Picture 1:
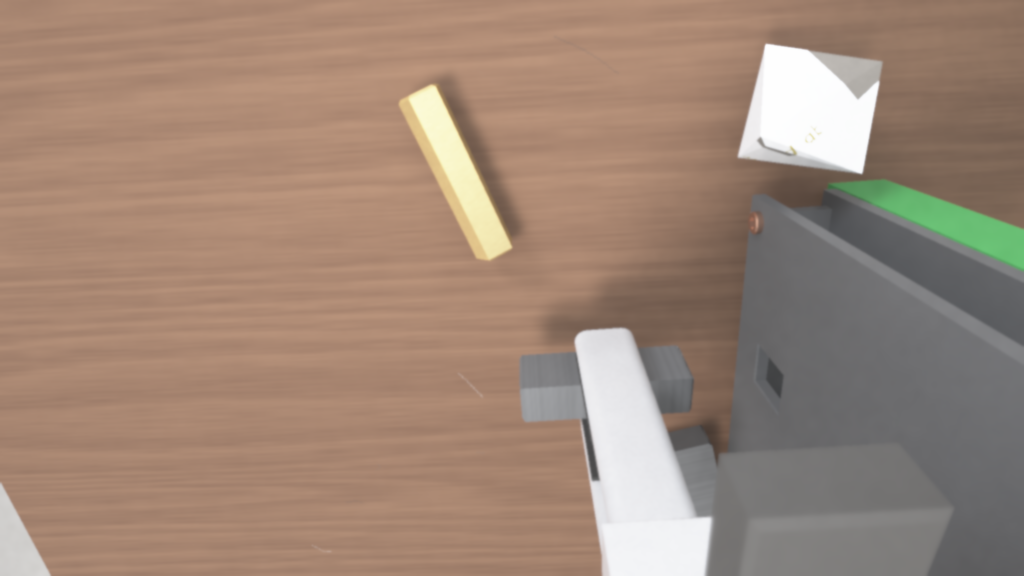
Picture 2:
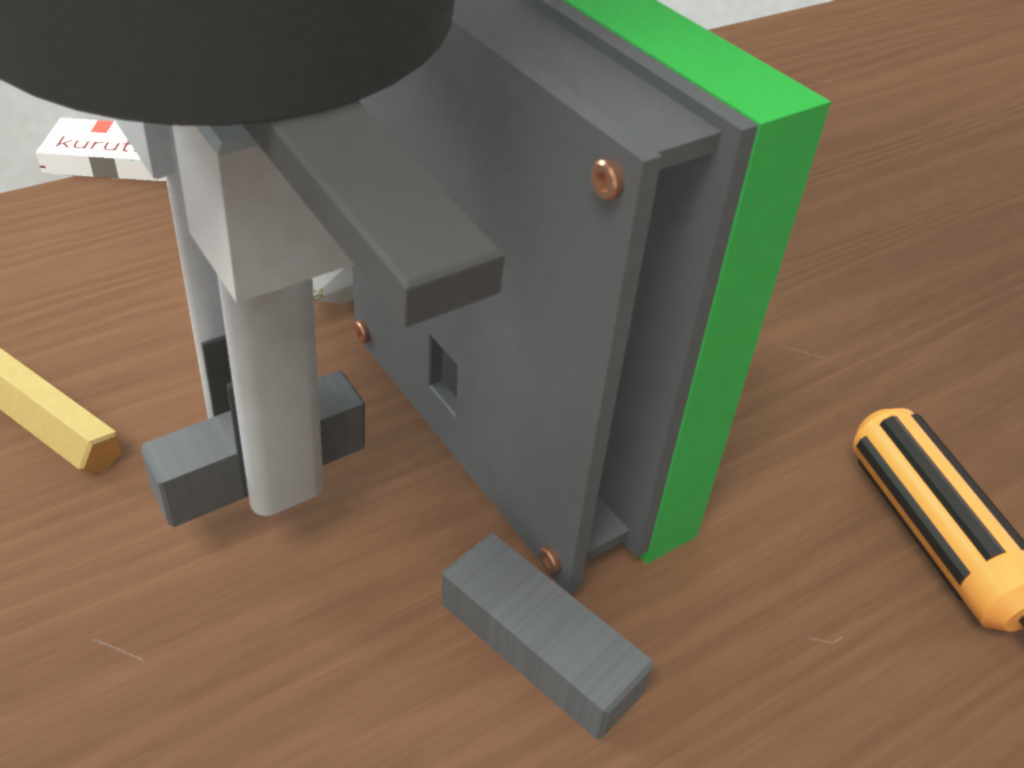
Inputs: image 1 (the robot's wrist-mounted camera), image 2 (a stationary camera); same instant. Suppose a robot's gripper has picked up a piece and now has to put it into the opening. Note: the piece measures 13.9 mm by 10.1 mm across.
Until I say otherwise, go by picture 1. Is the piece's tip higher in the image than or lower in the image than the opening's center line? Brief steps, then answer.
Tip at (685, 377), opening at (767, 378)
Gap along the axis ≈ 19.9 mm
Pushed straight in, it lands at (766, 372)
Its miss has a component of 5.7 px up in the image
Scale that way ≈ 4.14 px/mm
Offset = 5.7 / 4.14 = 1.4 mm
Final answer: higher
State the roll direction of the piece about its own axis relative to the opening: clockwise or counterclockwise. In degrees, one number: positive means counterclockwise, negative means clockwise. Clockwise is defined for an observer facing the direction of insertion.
-4
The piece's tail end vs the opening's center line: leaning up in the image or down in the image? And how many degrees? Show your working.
Tip at (685, 377)
30 mm back along its center line: (564, 385)
If it were straight, that would be at (564, 385)
The difference has a component of 0.0 px up in the image
At about 4.07 px/mm, that's 0.0 / 4.07 = 0.0 mm
Its tail end leans asin(0.0 / 30) = 0° that way
Final answer: 0 degrees
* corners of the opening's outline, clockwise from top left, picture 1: (758, 345), (782, 375), (777, 413), (754, 380)
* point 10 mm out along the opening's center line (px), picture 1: (726, 380)
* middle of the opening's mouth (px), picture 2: (442, 376)
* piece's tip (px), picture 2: (355, 408)
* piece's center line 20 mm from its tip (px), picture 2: (261, 445)
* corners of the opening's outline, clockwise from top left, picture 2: (430, 335), (456, 365), (455, 415), (429, 385)
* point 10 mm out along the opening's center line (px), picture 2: (400, 392)
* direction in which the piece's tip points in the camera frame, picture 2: [0.83, -0.34, 0.44]
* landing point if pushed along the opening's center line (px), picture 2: (439, 375)
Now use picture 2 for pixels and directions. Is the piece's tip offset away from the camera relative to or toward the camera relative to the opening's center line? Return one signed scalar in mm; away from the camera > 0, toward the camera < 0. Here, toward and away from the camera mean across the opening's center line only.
1.3
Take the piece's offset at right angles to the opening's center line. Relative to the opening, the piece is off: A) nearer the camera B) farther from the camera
B
